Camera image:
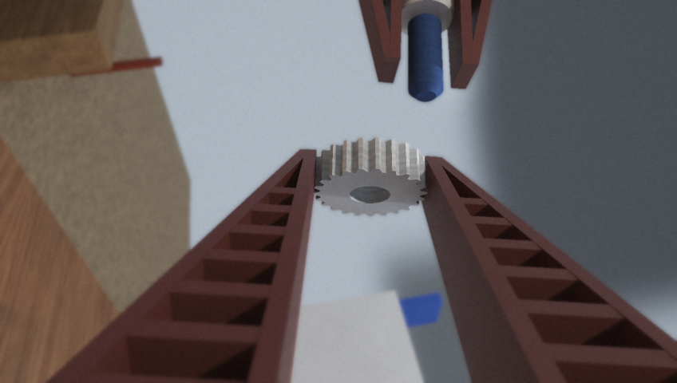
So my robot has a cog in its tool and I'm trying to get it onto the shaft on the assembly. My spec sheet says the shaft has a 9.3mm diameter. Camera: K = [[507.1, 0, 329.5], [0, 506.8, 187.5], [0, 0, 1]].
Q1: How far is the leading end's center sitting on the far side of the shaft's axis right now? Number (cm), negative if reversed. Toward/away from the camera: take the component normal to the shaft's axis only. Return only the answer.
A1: 0.0
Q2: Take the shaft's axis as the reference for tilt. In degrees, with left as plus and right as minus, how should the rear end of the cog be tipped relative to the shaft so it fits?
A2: +1.8°
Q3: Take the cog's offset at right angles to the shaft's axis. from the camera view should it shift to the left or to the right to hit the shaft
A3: to the right
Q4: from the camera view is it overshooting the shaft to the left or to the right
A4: to the left
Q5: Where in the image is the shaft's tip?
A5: [425, 96]
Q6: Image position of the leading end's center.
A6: [369, 165]
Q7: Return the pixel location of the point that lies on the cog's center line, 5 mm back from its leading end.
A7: [369, 183]
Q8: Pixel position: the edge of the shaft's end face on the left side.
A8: [415, 96]
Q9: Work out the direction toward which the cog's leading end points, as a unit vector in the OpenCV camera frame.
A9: [0.03, -0.90, 0.43]
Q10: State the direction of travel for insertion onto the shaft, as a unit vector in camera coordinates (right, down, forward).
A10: [0.06, -0.92, 0.40]
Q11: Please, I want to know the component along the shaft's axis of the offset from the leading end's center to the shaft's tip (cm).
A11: 2.0 cm
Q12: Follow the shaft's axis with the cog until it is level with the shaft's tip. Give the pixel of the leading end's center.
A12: [371, 98]
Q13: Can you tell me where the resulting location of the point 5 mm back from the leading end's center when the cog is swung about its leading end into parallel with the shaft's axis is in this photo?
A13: [369, 184]
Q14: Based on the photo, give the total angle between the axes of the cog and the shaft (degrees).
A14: 2.5°
